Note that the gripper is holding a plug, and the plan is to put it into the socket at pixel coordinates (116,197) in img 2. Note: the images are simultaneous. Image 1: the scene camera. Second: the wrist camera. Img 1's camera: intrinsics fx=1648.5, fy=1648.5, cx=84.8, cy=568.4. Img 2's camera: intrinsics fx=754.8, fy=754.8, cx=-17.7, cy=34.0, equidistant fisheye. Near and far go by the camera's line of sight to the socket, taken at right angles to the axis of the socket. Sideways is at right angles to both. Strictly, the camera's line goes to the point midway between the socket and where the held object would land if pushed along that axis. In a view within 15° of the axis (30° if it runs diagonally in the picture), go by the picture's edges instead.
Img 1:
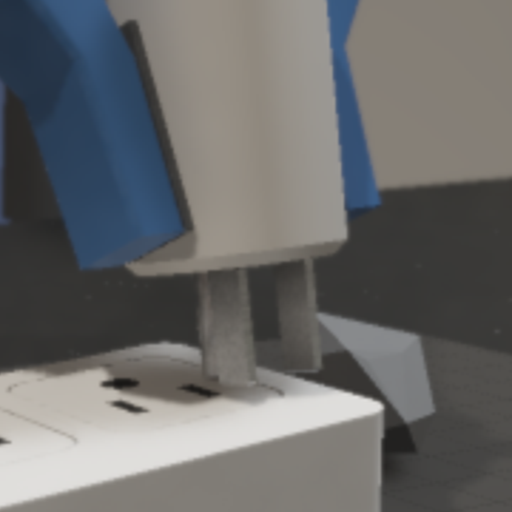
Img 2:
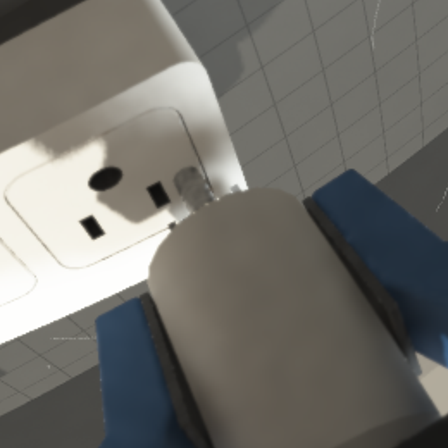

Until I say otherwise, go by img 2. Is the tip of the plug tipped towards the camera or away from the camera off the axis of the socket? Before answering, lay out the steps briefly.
If it were straight, the plug would be seen about 57° from end-on
It's seen about 47° from end-on
Its tail end leans 57 - 47 = 10° towards the camera, so its tip points away from the camera
Answer: Away

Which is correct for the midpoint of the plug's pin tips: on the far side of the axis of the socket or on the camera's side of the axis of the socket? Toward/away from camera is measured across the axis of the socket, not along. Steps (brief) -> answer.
Img 2: tip at (197, 196), socket at (116, 197)
Img 1: tip at (246, 377), socket at (143, 391)
Let g be the gap along the axis, d the offset away from img 2's camera, and s the offset to the right in img 2
s ≈ 12.5 mm
In img 2 it looks 5.6 mm out along the axis: 0.82 g + 0.58 d - 0.03 s = 5.6
In img 1 it looks 1.6 mm out along the axis: 0.96 g - 0.22 d + 0.15 s = 1.6
Solving: g = 1.6 mm, d = 8.1 mm
Answer: Far side

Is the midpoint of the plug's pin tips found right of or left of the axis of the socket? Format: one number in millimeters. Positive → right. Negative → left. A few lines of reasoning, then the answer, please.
Tip at (197, 196), socket at (116, 197)
Gap along the axis ≈ 1.6 mm
Pushed straight in, it lands at (194, 189)
Its miss has a component of 73.4 px right
Scale that way ≈ 5.86 px/mm
Offset = 73.4 / 5.86 = 12.5 mm
Answer: 12.5

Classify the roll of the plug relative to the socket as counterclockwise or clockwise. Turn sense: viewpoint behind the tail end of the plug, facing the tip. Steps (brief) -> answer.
Across its tip, its midline runs from (162, 217) to (232, 175)
Matched to the socket, that would run from (161, 215) to (233, 176)
So it's rolled about 4° counterclockwise
Answer: Counterclockwise
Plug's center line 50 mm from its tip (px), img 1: (210, 18)
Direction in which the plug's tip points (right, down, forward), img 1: [0.12, 0.97, 0.20]
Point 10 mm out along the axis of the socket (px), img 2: (136, 243)
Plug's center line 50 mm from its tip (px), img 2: (324, 431)
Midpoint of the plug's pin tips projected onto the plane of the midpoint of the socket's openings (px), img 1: (246, 388)

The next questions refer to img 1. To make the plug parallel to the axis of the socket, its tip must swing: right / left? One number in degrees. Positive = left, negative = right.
5

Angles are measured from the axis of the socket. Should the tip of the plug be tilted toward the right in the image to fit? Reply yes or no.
no
